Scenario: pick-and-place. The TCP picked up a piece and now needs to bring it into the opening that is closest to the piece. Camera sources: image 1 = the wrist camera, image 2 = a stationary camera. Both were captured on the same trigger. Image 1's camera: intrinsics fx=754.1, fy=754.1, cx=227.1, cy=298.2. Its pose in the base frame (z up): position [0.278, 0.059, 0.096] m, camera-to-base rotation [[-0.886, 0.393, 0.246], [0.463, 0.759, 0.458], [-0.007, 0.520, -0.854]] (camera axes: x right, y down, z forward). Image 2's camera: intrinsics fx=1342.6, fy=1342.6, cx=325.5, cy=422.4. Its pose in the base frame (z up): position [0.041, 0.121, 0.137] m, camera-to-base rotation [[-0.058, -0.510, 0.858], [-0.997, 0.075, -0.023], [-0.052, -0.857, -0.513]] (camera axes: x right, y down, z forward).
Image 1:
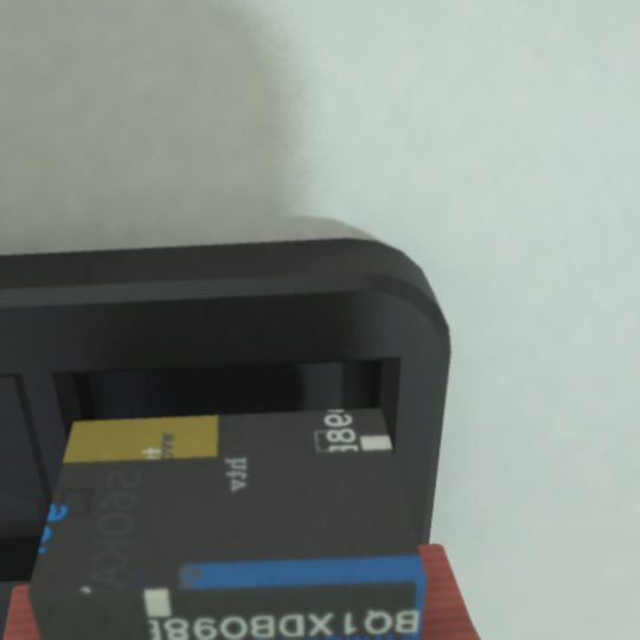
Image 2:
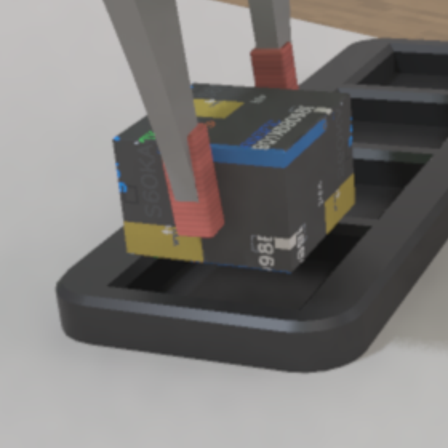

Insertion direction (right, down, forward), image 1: [0.01, -0.52, 0.85]
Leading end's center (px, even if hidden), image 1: [234, 520]
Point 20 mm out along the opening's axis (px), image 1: [234, 613]
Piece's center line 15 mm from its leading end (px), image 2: [238, 163]
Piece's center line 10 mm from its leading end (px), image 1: [235, 582]

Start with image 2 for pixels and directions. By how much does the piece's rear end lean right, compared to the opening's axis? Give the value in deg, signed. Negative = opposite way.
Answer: +0.1
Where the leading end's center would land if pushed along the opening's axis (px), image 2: [246, 255]
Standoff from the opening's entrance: 0.62 cm
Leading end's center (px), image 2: [244, 229]
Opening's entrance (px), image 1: [234, 490]
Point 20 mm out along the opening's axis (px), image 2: [236, 168]
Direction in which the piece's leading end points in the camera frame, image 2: [0.05, 0.85, 0.52]
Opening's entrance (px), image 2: [243, 255]
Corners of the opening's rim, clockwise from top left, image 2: [118, 283], [200, 212], [361, 228], [294, 304]
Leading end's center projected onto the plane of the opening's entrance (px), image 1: [234, 486]

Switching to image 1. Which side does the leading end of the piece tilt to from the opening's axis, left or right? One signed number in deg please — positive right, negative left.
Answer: -0.2
